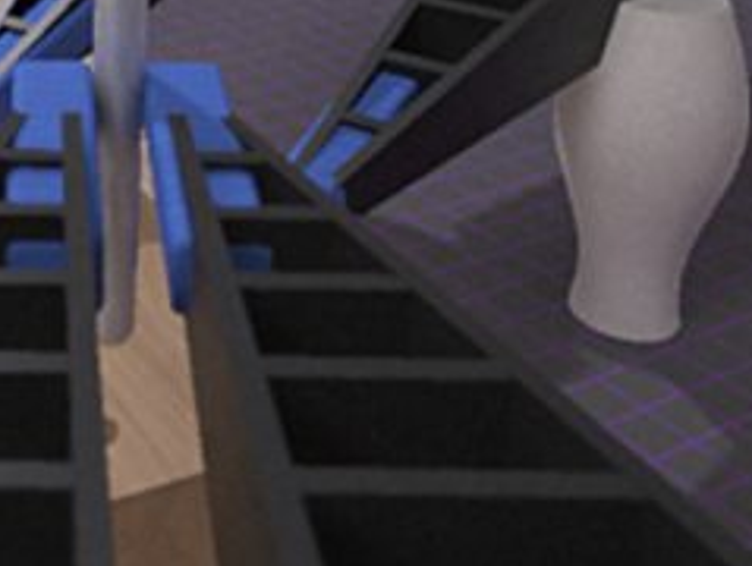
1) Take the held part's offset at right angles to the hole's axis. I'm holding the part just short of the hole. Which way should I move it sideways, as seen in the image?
Left.

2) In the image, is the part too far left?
No

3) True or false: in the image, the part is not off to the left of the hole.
True

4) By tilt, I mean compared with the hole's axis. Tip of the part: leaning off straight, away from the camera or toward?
Toward
